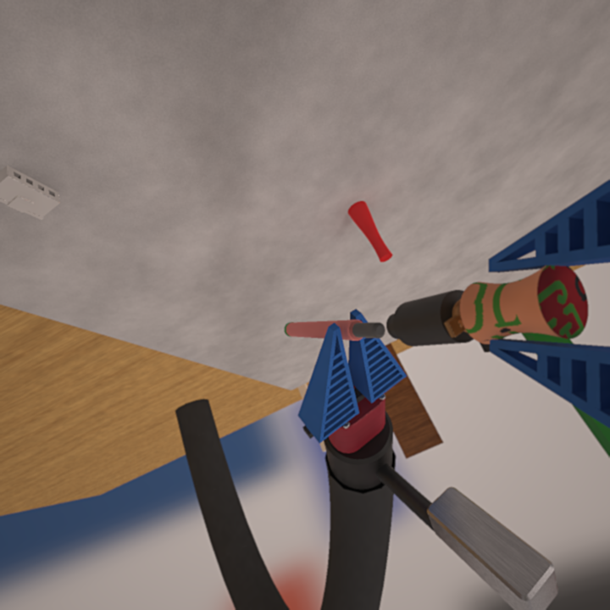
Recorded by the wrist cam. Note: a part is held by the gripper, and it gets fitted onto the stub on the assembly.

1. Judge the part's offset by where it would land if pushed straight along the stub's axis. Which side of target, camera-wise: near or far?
Far.
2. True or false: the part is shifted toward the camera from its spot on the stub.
False
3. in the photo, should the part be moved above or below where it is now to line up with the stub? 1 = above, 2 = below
2
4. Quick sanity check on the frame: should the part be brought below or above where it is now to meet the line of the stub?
Below
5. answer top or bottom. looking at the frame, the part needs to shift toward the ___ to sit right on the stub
bottom
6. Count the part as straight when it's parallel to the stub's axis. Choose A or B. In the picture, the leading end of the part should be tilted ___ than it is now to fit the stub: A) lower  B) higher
B
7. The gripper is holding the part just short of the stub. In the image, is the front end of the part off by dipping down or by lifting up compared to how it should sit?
down
